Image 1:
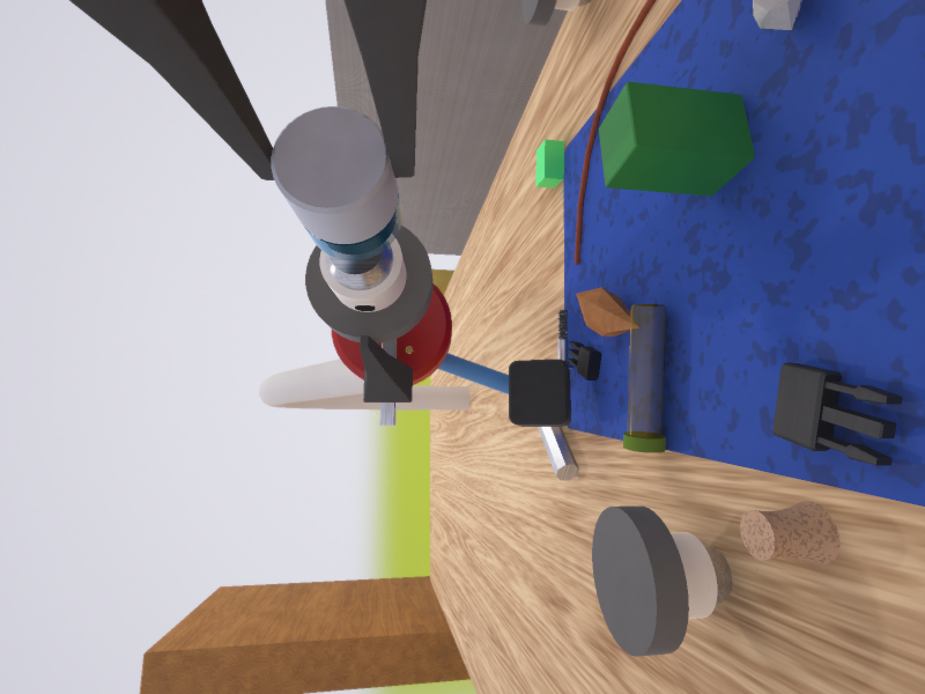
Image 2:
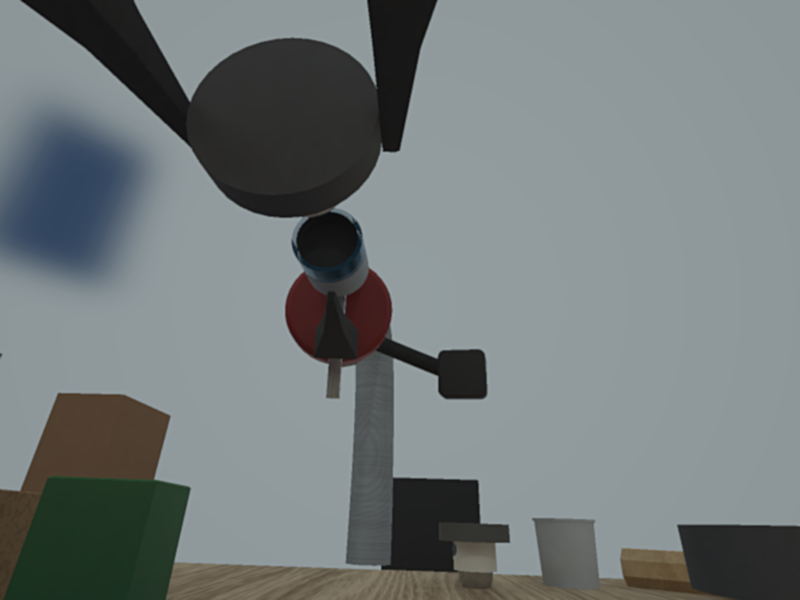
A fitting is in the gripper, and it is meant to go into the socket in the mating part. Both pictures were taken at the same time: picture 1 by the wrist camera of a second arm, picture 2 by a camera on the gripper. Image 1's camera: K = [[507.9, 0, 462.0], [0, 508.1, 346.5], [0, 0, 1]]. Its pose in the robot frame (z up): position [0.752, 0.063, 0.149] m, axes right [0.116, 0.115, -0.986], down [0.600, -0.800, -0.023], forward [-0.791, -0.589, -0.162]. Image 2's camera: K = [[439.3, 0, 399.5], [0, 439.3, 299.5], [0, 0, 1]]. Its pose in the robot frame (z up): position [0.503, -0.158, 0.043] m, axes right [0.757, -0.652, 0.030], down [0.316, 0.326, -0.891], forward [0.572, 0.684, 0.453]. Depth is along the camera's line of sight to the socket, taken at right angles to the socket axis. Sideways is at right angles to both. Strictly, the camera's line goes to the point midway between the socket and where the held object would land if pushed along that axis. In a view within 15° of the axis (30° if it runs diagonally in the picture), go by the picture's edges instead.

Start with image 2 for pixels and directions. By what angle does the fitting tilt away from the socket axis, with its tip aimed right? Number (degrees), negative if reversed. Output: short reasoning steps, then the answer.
Tip at (313, 193)
30 mm back along its center line: (295, 143)
If it were straight, that would be at (295, 143)
The difference has a component of 0.0 px right
At about 3.02 px/mm, that's 0.0 / 3.02 = 0.0 mm
Its back end leans asin(0.0 / 30) = 0° that way
=> 0
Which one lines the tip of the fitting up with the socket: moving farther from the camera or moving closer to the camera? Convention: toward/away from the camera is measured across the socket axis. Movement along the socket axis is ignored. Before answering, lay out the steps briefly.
Image 2: tip at (313, 193), socket at (327, 238)
Image 1: tip at (355, 248), socket at (354, 215)
Let g be the gap along the axis, d the offset away from image 2's camera, and s the offset to the right in image 2
s ≈ 1.5 mm
In image 2 it looks 18.5 mm out along the axis: 0.48 g + 0.88 d - 0.01 s = 18.5
In image 1 it looks 11.9 mm out along the axis: 0.47 g - 0.63 d + 0.62 s = 11.9
Solving: g = 29.8 mm, d = 4.8 mm
=> closer
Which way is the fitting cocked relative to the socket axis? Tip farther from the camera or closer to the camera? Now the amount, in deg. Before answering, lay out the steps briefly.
If it were straight, the fitting would be seen about 34° from end-on
It's seen about 34° from end-on
Its back end leans 34 - 34 = 0°
=> 0°
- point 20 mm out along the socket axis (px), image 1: (364, 239)
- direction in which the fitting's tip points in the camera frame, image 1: [0.02, -0.20, -0.98]
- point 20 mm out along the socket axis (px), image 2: (318, 217)
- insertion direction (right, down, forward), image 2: [0.02, 0.32, 0.95]
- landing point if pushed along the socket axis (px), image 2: (326, 228)
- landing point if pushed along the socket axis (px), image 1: (339, 213)
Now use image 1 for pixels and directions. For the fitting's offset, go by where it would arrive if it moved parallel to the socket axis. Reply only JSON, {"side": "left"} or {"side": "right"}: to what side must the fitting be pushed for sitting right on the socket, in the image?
{"side": "right"}
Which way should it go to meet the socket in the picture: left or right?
Right
